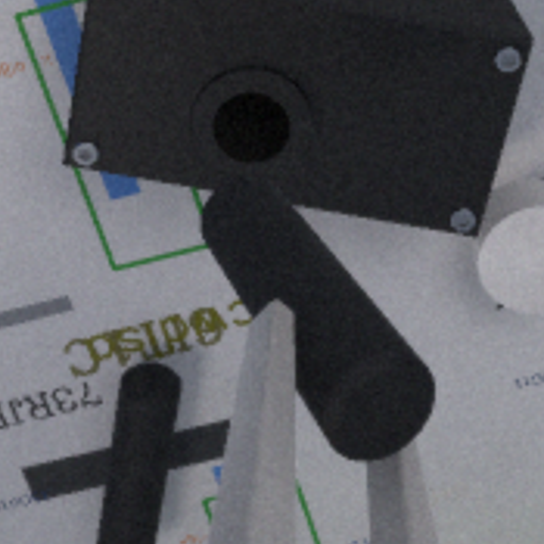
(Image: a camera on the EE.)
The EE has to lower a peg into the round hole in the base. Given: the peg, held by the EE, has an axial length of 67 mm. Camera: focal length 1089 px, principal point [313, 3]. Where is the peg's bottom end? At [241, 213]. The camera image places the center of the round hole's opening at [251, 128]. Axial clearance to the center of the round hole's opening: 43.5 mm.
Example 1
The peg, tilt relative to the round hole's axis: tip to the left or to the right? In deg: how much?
Left, 21°

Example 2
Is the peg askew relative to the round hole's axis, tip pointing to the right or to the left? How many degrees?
Left, 21°

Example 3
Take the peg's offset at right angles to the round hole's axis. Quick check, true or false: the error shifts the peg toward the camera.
True

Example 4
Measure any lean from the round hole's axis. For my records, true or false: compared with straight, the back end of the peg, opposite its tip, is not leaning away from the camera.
True

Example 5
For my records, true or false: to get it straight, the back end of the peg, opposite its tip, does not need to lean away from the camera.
False
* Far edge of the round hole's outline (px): [248, 162]
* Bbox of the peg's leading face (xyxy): [206, 180, 274, 246]
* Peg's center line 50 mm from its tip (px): [338, 349]
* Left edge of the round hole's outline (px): [212, 124]
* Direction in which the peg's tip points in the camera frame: [-0.37, -0.26, 0.89]
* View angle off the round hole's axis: 25°
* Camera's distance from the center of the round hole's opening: 26.2 cm
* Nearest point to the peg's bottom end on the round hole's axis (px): [242, 220]
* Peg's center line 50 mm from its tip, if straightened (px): [224, 373]
